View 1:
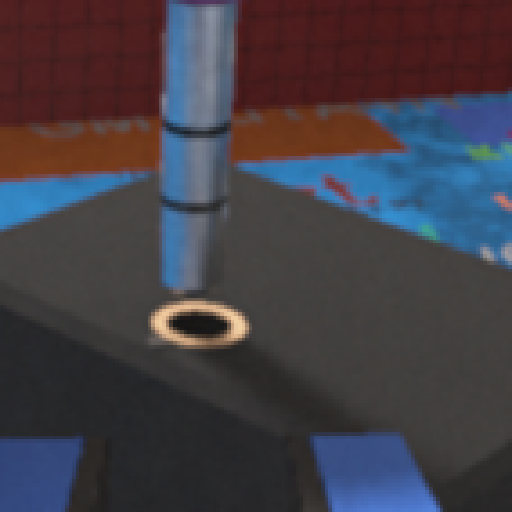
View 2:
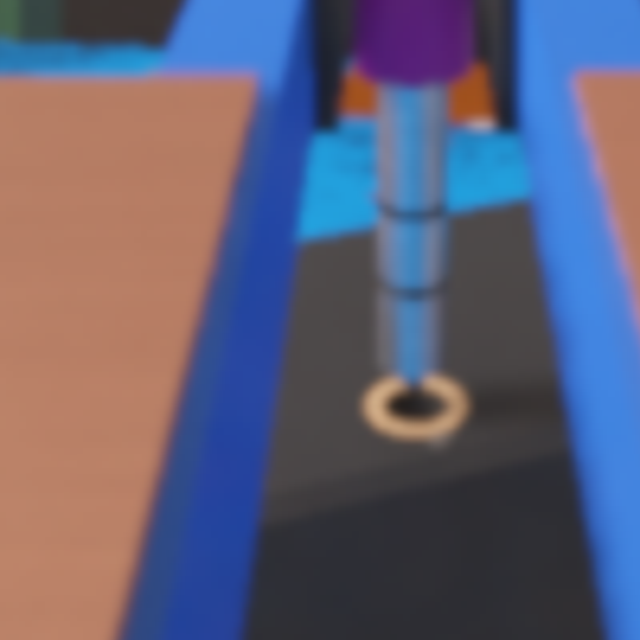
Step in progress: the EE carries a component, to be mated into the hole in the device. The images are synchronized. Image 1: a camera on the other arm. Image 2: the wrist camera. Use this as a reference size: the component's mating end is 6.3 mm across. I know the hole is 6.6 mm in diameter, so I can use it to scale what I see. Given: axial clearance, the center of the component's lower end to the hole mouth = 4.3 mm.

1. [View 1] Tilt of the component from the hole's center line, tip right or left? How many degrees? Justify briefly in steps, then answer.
Tip at (190, 284)
20 mm back along its center line: (197, 89)
If it were straight, that would be at (203, 88)
The difference has a component of 5.1 px left
At about 10.82 px/mm, that's 5.1 / 10.82 = 0.5 mm
Its tail end leans asin(0.5 / 20) = 1° that way, so its tip points right
Answer: right, 1 deg
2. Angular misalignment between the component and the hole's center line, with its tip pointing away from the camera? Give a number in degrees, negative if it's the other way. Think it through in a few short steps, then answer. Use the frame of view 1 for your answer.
Tip at (190, 284)
20 mm back along its center line: (197, 89)
If it were straight, that would be at (203, 88)
The difference has a component of 2.0 px towards the camera
At about 3.62 px/mm, that's 2.0 / 3.62 = 0.6 mm
Its tail end leans asin(0.6 / 20) = 2° that way, so its tip points away from the camera
Answer: 2
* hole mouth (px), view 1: (199, 324)
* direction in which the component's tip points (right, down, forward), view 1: [-0.03, 0.88, 0.47]
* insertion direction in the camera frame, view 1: [-0.05, 0.89, 0.44]
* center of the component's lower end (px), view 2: (412, 369)
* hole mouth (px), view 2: (416, 405)
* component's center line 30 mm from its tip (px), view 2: (413, 63)
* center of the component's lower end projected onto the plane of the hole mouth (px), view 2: (412, 412)
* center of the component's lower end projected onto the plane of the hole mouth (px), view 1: (187, 324)
